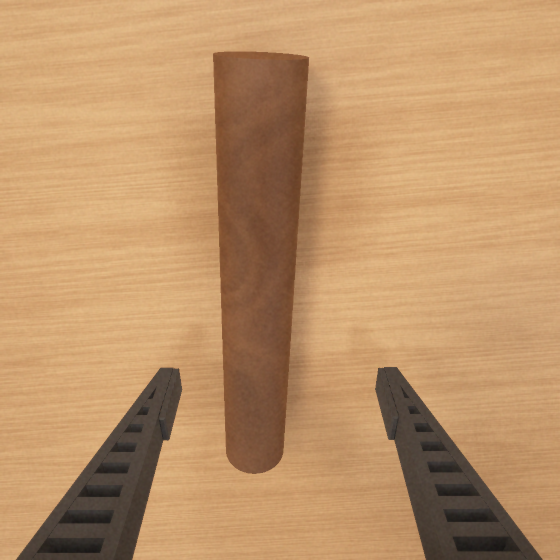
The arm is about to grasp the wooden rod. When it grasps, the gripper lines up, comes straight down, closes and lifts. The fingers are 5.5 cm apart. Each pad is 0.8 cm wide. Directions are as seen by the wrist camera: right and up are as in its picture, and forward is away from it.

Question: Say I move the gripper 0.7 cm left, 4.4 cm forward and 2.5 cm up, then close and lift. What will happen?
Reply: It's held firmly, and lifts cleanly.
